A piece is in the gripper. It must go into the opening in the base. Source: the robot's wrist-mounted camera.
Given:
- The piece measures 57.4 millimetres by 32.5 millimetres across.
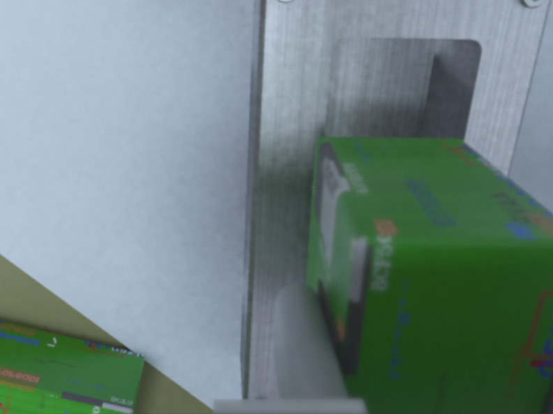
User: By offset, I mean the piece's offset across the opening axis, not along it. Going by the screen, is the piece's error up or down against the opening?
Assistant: The error is down on the screen.
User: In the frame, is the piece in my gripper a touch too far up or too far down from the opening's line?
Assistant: down
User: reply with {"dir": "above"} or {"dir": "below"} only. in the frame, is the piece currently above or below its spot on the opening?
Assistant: {"dir": "below"}
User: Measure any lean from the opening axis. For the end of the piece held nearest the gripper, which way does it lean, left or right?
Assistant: left
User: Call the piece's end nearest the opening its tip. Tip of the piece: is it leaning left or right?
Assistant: Right.
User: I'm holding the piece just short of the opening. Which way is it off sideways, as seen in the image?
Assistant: Left.
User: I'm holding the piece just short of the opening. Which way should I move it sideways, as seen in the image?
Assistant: Right.
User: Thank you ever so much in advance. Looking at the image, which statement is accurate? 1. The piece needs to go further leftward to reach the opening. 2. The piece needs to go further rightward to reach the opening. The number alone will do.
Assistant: 2
